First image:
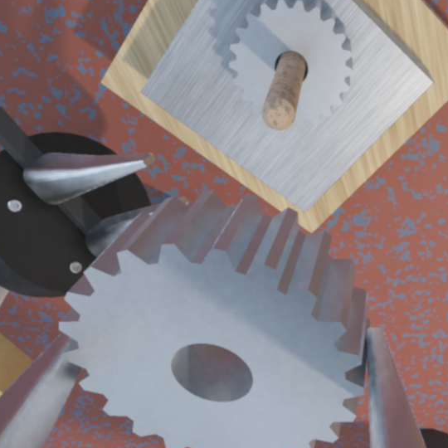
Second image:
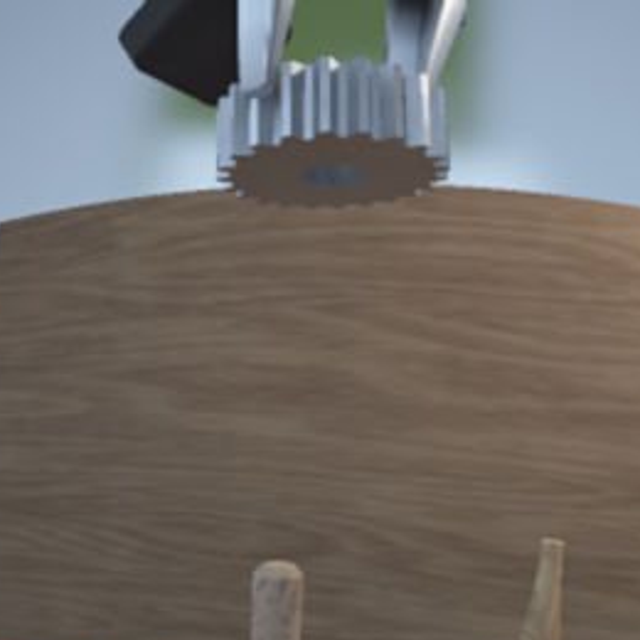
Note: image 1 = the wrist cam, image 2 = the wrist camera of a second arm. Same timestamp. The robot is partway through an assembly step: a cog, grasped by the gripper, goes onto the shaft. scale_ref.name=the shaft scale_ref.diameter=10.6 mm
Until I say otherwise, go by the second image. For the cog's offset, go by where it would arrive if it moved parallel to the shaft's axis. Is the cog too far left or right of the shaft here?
right
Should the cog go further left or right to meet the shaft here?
left
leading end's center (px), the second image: (333, 176)
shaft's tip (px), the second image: (278, 564)
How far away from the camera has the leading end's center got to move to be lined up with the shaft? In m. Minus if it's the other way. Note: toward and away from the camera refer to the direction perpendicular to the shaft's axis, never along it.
0.0016
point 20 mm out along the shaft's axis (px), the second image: (283, 469)
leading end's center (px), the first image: (240, 309)
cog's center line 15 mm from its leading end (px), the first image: (214, 367)
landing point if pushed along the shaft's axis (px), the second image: (300, 566)
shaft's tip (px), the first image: (277, 116)
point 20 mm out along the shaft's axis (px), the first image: (270, 143)
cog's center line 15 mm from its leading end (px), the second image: (332, 115)
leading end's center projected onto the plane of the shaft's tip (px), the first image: (283, 131)
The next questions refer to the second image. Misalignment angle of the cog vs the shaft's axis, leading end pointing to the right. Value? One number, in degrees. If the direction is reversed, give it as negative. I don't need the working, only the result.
6
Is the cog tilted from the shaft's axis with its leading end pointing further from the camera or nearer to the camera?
further
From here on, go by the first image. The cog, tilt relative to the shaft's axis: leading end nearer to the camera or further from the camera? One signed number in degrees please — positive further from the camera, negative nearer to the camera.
1
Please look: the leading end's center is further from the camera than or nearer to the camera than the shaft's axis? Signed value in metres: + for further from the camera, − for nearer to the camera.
0.0039
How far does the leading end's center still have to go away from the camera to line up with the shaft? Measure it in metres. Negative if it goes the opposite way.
-0.0039
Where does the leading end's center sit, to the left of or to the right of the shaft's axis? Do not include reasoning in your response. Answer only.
right
